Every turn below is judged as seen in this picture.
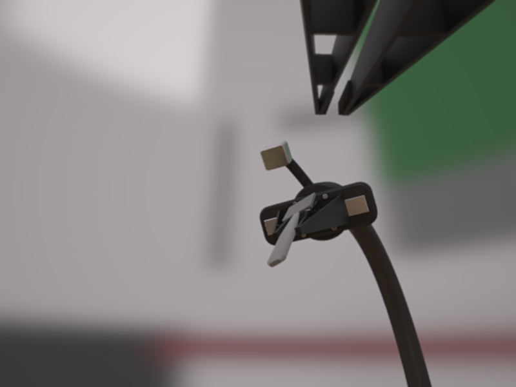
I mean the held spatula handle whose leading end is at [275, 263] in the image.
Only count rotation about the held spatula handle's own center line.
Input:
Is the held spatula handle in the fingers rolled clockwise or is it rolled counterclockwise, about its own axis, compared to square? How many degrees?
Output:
16 degrees counterclockwise
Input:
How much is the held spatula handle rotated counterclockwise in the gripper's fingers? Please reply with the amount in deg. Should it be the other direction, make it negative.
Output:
+16
